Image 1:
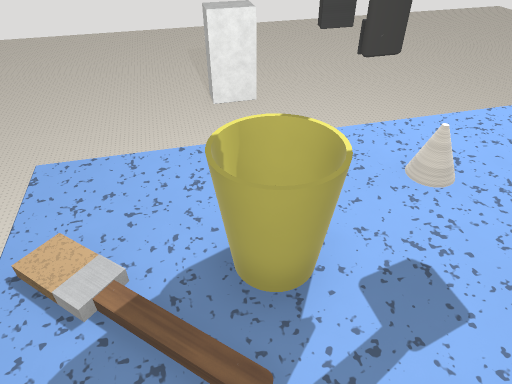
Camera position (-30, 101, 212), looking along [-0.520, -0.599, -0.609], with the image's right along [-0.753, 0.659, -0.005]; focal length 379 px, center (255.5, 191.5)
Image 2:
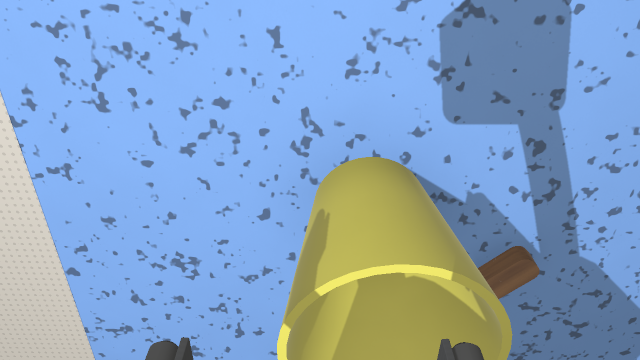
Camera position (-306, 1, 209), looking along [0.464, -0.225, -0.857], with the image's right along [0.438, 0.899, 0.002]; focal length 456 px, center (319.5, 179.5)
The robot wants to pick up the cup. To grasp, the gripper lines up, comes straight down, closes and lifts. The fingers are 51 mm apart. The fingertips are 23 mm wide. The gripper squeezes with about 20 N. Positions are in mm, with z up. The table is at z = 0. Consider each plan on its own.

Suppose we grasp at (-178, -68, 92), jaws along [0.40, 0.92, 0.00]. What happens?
It's held firmly, and lifts cleanly.

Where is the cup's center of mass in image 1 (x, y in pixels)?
(275, 212)

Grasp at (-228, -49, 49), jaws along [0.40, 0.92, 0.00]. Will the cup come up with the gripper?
No

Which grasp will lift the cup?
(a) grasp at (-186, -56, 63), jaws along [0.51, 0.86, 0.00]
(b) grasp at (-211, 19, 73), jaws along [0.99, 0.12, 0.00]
(a)
